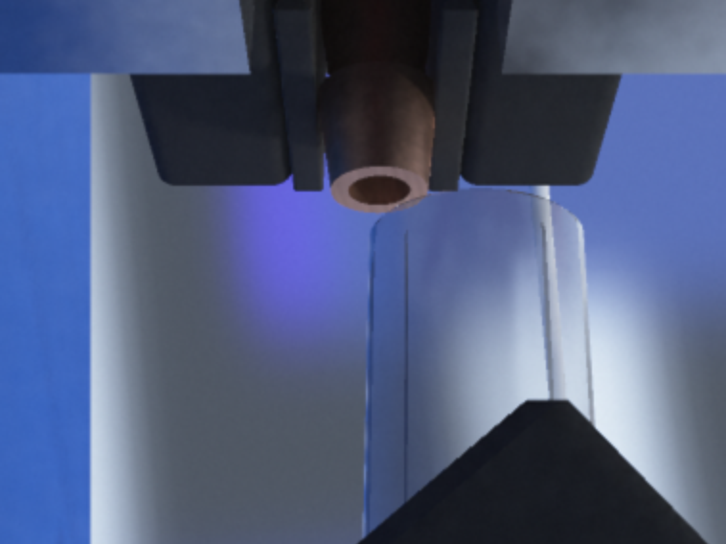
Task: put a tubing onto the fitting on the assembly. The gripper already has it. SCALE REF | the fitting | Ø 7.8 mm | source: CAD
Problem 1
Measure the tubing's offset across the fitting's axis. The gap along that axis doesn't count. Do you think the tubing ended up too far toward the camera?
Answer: Yes
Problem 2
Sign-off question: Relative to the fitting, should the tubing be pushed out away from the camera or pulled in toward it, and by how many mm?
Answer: Out away from the camera, 2 mm
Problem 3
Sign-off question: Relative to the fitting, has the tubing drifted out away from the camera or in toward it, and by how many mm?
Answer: In toward the camera, 2 mm
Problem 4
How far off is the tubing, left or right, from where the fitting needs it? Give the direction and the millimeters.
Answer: 6 mm right
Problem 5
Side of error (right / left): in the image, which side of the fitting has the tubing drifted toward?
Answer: Right
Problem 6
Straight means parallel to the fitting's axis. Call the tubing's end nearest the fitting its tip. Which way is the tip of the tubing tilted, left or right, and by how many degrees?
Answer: Right, 2 degrees
